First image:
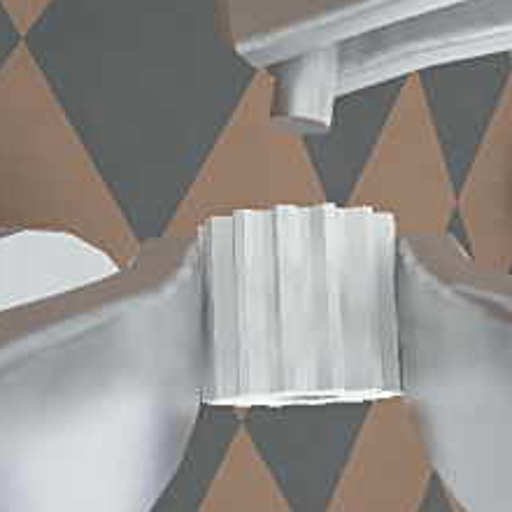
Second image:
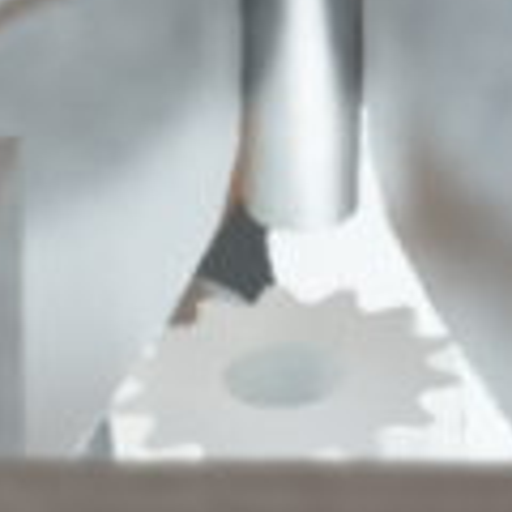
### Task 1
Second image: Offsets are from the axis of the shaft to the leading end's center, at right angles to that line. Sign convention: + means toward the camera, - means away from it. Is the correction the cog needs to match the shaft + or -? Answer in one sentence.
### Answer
The correction is -.

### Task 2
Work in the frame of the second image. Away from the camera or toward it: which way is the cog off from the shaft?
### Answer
toward

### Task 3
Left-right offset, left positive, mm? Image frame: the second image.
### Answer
1 mm

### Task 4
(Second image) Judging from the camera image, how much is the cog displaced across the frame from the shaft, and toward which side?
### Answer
1 mm toward the left

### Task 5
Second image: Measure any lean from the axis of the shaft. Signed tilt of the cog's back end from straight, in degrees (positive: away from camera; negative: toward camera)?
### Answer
-9°

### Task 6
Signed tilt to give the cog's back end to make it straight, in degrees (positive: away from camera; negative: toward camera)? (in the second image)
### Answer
+9°

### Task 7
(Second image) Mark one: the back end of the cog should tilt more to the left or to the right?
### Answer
left
